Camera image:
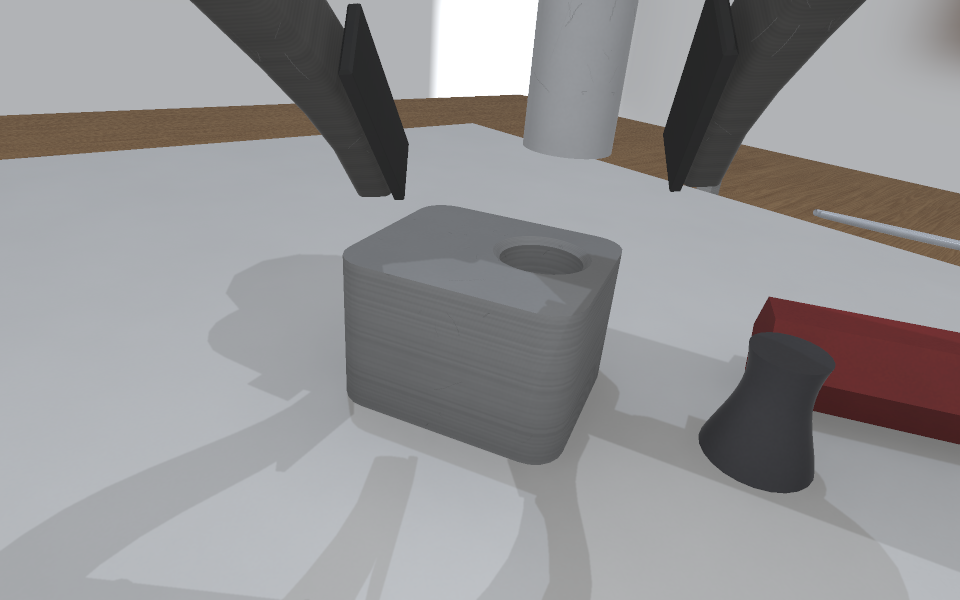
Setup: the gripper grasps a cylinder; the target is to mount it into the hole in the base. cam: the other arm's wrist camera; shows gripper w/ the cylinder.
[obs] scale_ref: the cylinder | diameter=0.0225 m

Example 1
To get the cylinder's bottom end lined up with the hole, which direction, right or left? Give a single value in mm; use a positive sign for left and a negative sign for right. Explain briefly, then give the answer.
Lower end at (566, 147), hole at (542, 253)
Gap along the axis ≈ 29.0 mm
Pushed straight in, it lands at (552, 253)
Its miss has a component of 9.7 px right
Scale that way ≈ 3.65 px/mm
Offset = 9.7 / 3.65 = 2.7 mm
Answer: 2.7
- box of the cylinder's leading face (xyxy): [522, 137, 611, 159]
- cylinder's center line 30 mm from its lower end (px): (585, 18)
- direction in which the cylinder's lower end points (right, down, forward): [-0.08, 0.89, 0.44]
